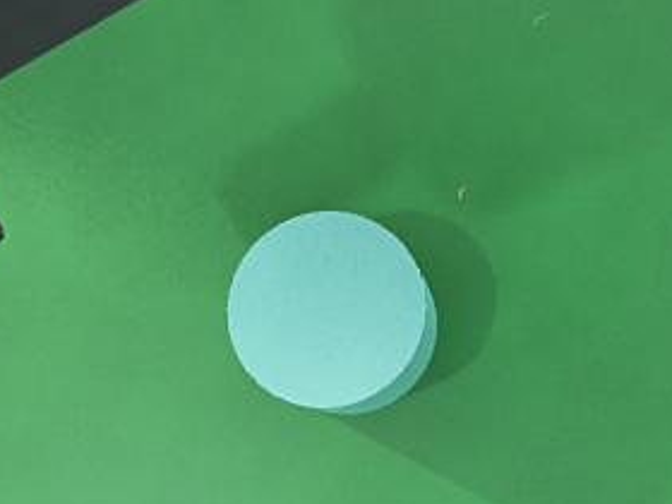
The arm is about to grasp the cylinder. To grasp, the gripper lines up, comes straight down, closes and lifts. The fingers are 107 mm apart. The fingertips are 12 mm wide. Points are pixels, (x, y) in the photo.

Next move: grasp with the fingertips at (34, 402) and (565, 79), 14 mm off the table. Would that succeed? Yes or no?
No
